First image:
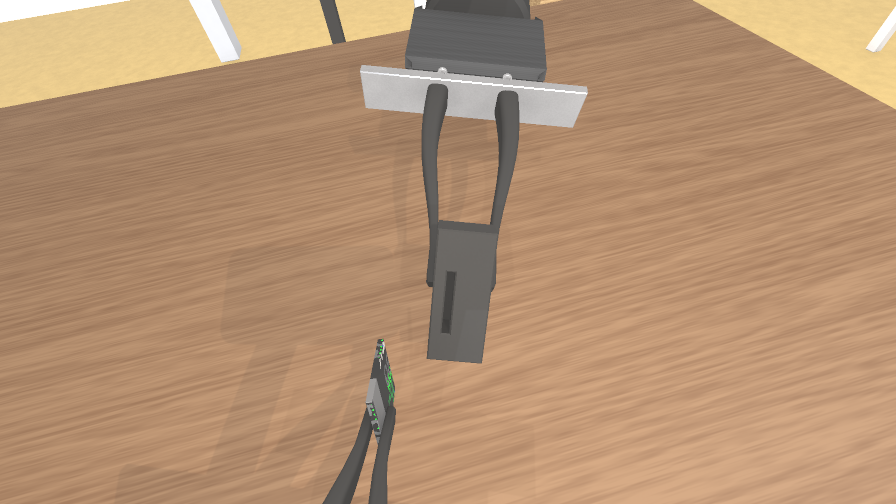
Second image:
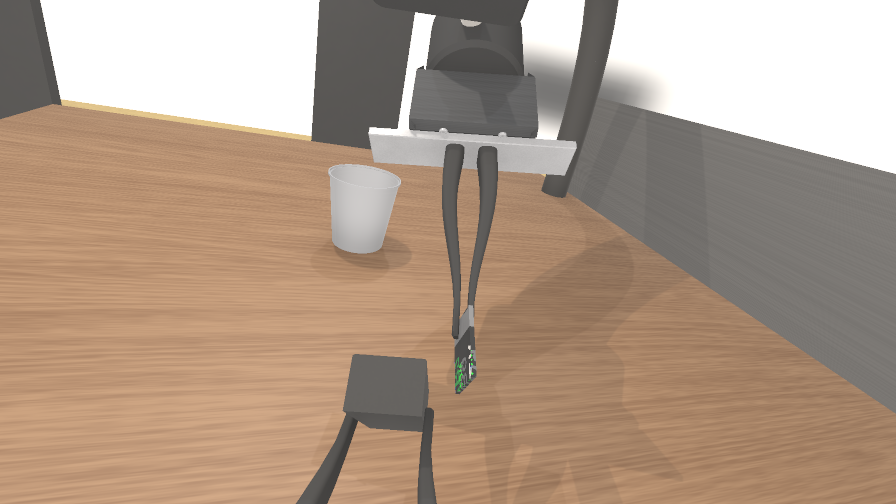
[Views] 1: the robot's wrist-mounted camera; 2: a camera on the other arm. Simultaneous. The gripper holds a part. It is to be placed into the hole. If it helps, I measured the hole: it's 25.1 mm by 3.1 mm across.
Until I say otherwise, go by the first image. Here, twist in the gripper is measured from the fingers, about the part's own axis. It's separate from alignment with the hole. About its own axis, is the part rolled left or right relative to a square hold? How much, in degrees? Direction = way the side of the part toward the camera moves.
13 deg left
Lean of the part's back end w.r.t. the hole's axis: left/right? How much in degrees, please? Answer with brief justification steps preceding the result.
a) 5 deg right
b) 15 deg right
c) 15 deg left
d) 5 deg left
Leading end at (386,364)
30 mm back along its center line: (377,426)
If it were straight, that would be at (371,416)
The difference has a component of 7.5 px right
At about 3.17 px/mm, that's 7.5 / 3.17 = 2.4 mm
Its back end leans asin(2.4 / 30) = 5° that way, so its leading end points left
Final answer: a
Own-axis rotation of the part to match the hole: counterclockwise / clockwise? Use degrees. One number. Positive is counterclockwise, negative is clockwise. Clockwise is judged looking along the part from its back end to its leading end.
-13
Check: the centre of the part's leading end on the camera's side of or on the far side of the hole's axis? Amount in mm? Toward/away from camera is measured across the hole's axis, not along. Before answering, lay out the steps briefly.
The first image: leading end at (386,364), hole at (448,303)
The second image: leading end at (465,385), hole at (410,376)
Let g be the gap along the axis, d the offset away from the first image's camera, and s the offset to the right in the first image
s ≈ -18.9 mm
In the first image it looks 23.7 mm out along the axis: 0.4 g + 0.91 d + 0.15 s = 23.7
In the second image it looks -1.8 mm out along the axis: 0.98 g - 0.19 d - 0.03 s = -1.8
Solving: g = 3.0 mm, d = 27.8 mm
Final answer: 27.8 mm to the far side
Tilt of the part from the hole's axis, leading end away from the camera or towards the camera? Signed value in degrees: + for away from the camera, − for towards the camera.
-7
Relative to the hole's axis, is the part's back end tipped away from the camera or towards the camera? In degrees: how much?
7 deg away
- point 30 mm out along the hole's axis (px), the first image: (447,343)
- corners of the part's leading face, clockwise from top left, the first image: (377,339), (383,338), (395,387), (390,388)
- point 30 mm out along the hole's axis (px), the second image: (418,298)
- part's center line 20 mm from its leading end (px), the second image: (463,341)
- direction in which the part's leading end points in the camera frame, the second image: [0.01, 0.81, -0.59]
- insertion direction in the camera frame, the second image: [-0.06, 0.87, -0.48]
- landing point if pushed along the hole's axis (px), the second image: (465,393)
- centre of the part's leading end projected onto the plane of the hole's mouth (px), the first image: (388,360)
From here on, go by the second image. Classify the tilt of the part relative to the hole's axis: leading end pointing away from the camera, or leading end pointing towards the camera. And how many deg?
7 deg towards
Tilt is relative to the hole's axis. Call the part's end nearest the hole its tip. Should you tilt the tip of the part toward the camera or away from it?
away
